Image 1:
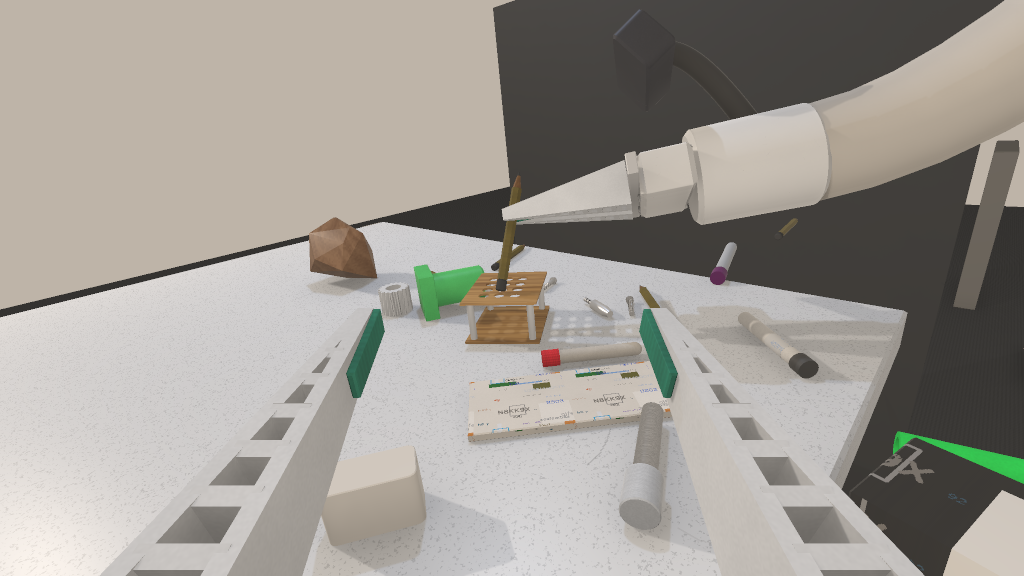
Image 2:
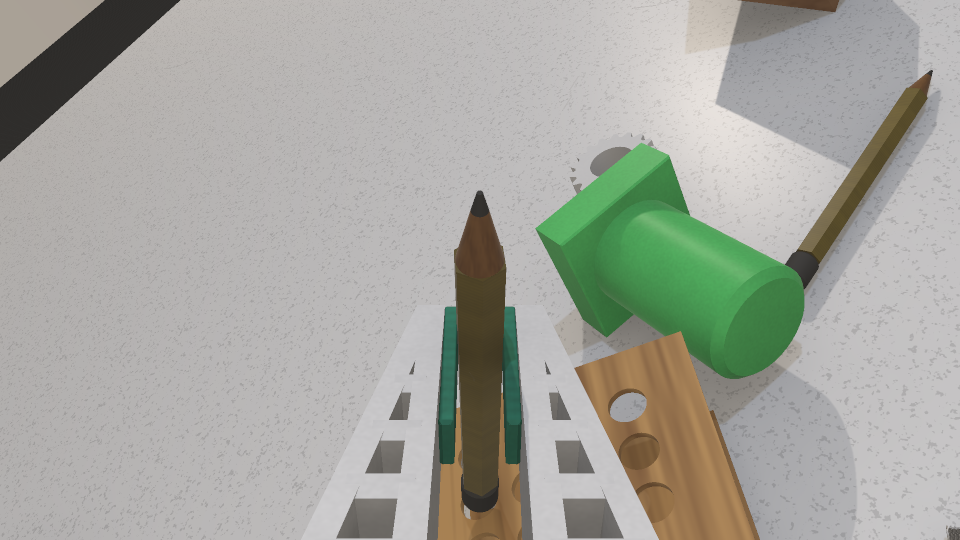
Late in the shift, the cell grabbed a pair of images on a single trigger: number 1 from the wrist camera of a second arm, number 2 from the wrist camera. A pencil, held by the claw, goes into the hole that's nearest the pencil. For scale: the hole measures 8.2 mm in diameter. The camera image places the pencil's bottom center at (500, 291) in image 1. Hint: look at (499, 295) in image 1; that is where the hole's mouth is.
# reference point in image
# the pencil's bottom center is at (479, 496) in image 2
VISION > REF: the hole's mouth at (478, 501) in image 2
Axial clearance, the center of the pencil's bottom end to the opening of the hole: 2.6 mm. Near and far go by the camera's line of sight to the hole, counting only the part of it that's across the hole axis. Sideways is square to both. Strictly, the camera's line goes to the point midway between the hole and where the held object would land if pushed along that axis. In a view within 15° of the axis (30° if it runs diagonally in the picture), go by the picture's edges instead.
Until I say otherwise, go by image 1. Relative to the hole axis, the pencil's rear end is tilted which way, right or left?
Right

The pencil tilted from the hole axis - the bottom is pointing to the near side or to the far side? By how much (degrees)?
Near side, 21 degrees

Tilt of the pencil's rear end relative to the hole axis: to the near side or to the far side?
Far side

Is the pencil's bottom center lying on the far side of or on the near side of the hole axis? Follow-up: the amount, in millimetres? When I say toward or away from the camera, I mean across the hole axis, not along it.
Far side, 1.1 mm

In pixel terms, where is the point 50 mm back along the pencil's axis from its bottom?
(511, 222)

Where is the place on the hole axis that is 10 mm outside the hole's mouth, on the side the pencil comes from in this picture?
(497, 282)

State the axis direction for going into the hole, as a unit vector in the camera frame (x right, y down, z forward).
[0.10, 0.93, 0.35]

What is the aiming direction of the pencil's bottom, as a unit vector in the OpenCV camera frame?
[-0.16, 0.99, -0.01]

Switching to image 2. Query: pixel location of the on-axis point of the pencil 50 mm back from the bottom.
(479, 362)

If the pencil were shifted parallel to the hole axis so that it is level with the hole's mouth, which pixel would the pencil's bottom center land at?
(485, 502)

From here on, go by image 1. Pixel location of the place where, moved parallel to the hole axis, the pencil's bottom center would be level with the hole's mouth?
(500, 294)

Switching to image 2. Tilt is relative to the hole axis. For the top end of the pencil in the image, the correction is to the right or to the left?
left

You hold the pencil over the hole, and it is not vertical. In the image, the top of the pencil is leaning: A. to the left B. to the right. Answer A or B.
B

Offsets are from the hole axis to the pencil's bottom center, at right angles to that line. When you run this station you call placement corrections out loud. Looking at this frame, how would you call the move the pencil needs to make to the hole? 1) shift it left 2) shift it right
1

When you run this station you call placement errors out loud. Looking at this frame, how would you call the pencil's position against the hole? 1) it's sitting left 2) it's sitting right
2
